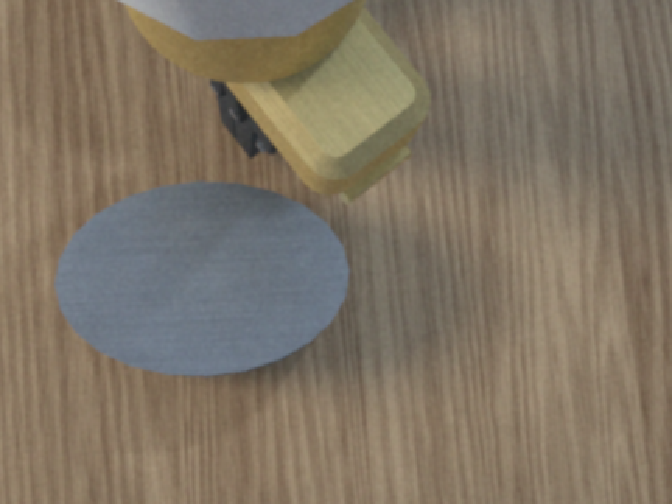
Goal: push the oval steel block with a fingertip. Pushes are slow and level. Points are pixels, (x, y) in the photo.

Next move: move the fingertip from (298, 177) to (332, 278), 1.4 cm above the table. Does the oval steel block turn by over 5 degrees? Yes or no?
Yes

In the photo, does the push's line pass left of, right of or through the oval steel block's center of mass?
Right of it

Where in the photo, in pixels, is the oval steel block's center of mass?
(205, 282)

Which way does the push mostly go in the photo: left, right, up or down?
down
